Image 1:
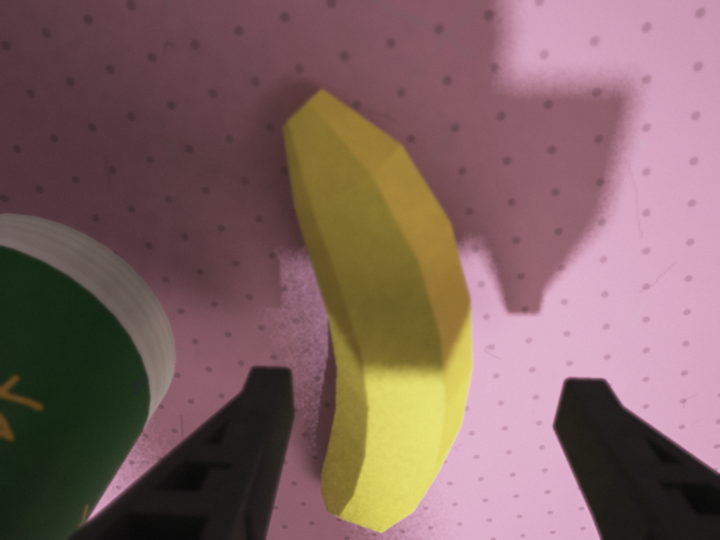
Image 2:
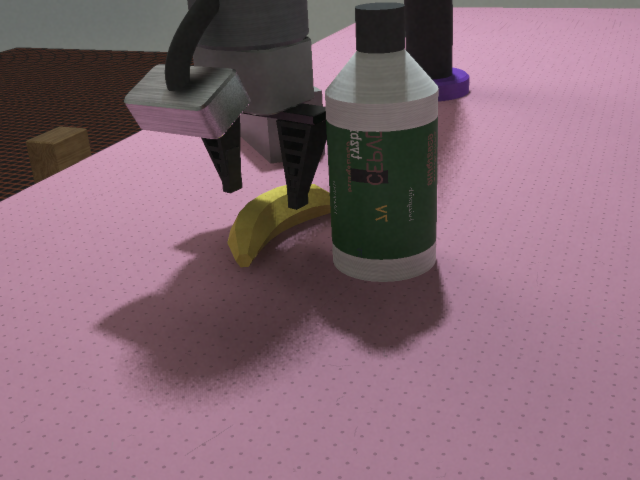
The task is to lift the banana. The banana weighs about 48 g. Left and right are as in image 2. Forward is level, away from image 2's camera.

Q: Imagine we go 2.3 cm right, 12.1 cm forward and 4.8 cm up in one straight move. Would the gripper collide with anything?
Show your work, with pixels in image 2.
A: Path of the gripper's tip: (264, 197) to (297, 86)
Height above the table: 2.5 cm to 7.3 cm
Nothing is in the way.
Answer: No.
